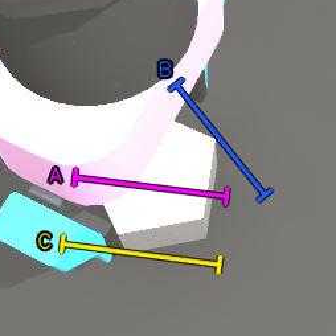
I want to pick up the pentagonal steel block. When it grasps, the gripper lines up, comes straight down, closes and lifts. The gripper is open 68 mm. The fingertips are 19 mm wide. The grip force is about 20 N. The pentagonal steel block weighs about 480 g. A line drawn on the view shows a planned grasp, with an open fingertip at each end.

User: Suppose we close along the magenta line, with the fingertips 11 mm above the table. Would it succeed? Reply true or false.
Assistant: true
